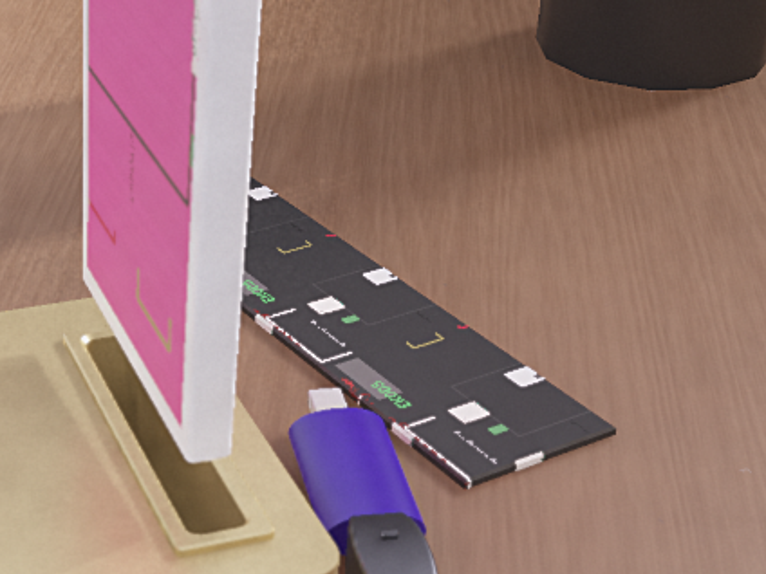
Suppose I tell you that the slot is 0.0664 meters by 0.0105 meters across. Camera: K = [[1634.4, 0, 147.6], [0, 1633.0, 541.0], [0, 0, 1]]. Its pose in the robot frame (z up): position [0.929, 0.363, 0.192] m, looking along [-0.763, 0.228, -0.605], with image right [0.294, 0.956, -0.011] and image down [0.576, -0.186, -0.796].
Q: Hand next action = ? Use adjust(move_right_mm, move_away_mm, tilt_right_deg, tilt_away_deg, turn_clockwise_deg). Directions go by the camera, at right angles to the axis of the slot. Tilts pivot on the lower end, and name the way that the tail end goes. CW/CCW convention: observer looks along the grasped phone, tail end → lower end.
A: adjust(1.4, -5.4, -2, 1, 0)
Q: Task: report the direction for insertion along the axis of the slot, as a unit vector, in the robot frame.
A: [0.00, 0.00, -1.00]
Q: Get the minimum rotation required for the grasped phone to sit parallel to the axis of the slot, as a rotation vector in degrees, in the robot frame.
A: [2, -2, 0]
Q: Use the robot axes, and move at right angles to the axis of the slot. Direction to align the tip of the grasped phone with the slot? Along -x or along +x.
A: +x
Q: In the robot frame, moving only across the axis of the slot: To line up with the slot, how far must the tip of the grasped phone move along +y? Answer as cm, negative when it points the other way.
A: -0.02
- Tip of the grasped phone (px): [150, 363]
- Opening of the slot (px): [159, 421]
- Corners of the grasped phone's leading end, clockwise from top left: [88, 283], [115, 279], [223, 458], [192, 463]
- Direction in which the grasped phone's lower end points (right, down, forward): [-0.02, 0.78, 0.62]
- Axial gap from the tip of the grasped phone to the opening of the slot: 0.88 cm
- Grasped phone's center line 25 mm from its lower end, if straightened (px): [149, 235]
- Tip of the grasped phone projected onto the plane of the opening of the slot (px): [151, 405]
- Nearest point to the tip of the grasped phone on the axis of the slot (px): [159, 379]
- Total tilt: 2°
